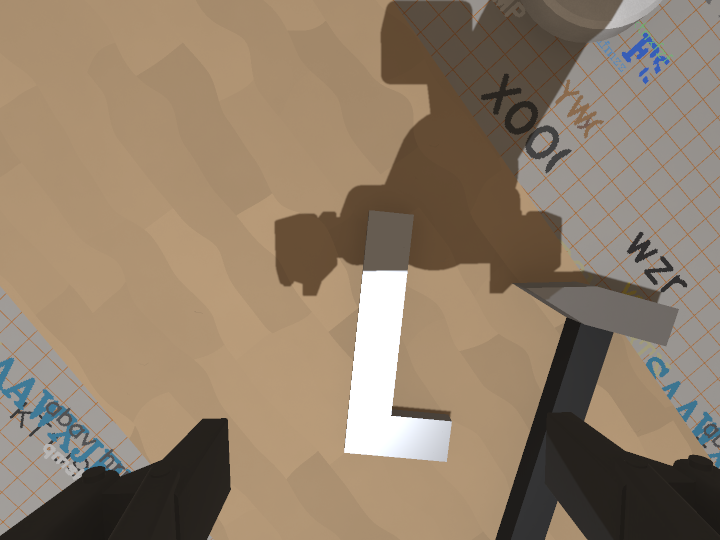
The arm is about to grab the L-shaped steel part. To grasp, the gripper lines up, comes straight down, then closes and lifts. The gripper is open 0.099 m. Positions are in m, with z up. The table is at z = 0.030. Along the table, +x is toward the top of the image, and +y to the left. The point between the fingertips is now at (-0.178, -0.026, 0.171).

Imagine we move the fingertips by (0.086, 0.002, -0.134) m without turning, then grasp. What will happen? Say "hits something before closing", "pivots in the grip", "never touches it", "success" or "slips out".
pivots in the grip

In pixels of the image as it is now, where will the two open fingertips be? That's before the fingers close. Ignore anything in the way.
(286, 202) and (449, 200)

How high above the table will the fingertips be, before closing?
0.007 m

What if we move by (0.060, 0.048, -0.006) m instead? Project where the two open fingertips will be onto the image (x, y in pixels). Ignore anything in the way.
(71, 261) and (391, 257)

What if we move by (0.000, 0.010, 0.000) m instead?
(198, 455) and (515, 449)

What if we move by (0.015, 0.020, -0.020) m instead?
(188, 384) and (467, 379)

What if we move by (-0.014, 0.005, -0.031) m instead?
(242, 447) and (496, 442)
